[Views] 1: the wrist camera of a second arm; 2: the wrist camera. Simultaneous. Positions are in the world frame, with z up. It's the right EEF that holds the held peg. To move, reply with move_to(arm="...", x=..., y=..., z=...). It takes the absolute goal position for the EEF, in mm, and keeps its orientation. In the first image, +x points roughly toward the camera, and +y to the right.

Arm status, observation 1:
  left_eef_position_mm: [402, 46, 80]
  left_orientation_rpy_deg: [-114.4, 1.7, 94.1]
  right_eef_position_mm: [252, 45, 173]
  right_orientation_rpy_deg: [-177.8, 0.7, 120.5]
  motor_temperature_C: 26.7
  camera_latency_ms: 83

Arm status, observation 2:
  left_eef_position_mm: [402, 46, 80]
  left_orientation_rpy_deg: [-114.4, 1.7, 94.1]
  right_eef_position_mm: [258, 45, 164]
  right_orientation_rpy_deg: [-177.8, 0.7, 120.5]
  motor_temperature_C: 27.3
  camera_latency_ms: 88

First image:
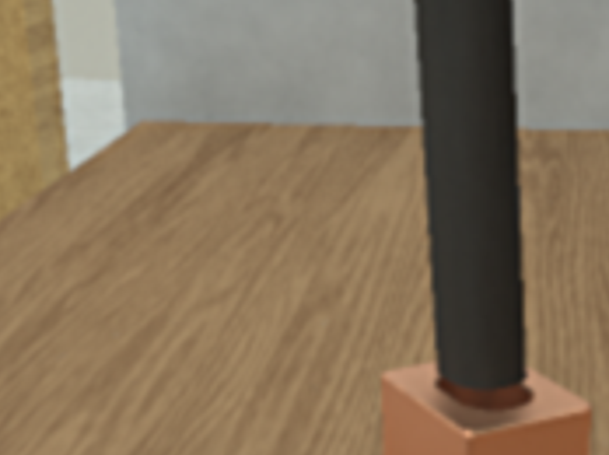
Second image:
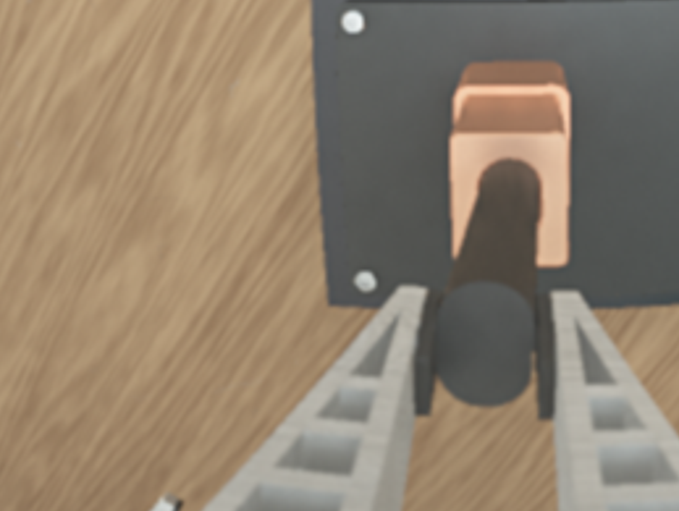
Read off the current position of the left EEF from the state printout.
[402, 46, 80]

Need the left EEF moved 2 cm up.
move_to(arm="left", x=402, y=46, z=100)
